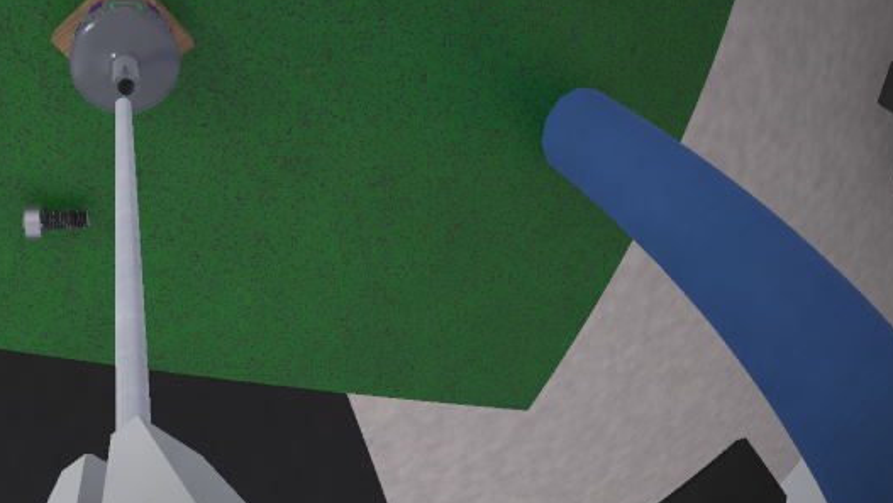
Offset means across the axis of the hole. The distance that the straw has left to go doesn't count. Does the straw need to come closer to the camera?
No.

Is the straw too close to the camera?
Yes.

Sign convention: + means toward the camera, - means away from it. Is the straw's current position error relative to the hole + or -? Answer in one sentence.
The error is +.

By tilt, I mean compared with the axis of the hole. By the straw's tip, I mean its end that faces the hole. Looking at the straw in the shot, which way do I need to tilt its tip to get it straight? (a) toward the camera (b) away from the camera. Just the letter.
b

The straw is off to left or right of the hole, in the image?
Left

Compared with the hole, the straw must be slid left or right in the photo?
Right

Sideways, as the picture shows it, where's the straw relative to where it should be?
Too far left
